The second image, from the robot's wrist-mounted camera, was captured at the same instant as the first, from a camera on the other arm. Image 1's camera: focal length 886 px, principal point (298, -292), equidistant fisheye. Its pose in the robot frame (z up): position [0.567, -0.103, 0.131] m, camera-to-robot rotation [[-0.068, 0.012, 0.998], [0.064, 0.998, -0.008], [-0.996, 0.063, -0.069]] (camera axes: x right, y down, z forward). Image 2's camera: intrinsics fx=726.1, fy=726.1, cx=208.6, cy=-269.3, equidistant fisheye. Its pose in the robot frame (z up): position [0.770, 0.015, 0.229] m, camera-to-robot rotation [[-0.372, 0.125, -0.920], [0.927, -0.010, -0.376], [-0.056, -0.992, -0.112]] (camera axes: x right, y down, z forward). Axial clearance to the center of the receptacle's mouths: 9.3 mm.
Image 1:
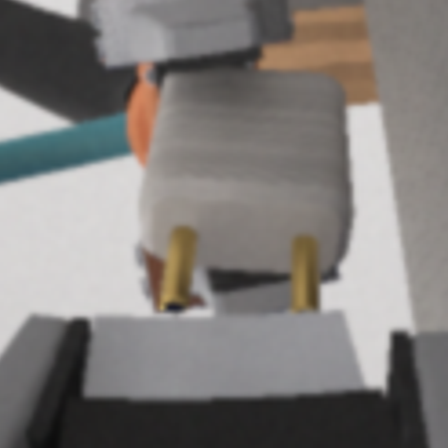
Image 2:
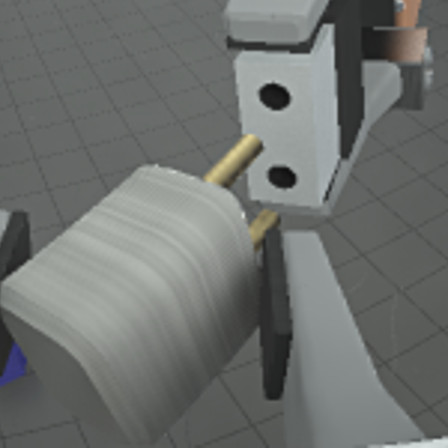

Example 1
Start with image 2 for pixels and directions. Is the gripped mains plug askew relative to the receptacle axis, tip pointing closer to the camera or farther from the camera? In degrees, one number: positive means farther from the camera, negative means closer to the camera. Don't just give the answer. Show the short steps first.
If it were straight, the gripped mains plug would be seen about 43° from end-on
It's seen about 55° from end-on
Its back end leans 55 - 43 = 12° farther from the camera, so its tip points closer to the camera
So: -12
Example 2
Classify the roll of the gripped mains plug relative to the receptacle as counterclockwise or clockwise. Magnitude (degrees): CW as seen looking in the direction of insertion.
3° counterclockwise
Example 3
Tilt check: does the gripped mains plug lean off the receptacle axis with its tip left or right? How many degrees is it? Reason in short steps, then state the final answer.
Tip at (263, 180)
50 mm back along its center line: (69, 377)
If it were straight, that would be at (136, 390)
The difference has a component of 64.4 px left
At about 7.48 px/mm, that's 64.4 / 7.48 = 8.6 mm
Its back end leans asin(8.6 / 50) = 10° that way, so its tip points right
So: 10° right
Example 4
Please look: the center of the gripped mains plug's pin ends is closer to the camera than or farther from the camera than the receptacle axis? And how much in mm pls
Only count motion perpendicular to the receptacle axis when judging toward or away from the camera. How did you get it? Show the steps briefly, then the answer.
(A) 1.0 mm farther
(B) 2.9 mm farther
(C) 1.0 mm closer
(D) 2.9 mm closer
Image 2: tip at (263, 180), receptacle at (278, 138)
Image 1: tip at (239, 313), receptacle at (220, 353)
Let g be the gap along the axis, d the offset away from image 2's camera, and s the offset to the right in image 2
s ≈ 1.4 mm
In image 2 it looks 8.1 mm out along the axis: 0.63 g + 0.77 d - 0.01 s = 8.1
In image 1 it looks 3.2 mm across the axis (right is positive): 0.91 d + 0.41 s = 3.2
Solving: g = 9.4 mm, d = 2.9 mm
So: B
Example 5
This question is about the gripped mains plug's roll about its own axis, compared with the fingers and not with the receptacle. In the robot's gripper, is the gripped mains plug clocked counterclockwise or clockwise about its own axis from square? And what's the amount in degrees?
17° counterclockwise
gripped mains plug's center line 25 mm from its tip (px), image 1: (247, 199)
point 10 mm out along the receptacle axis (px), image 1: (217, 311)
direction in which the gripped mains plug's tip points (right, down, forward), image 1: [0.00, 0.23, -0.97]
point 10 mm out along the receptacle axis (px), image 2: (261, 169)
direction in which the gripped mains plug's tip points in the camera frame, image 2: [0.57, -0.20, 0.79]
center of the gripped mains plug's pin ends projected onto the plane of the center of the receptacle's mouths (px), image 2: (279, 151)
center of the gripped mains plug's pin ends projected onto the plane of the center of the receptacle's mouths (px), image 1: (244, 352)
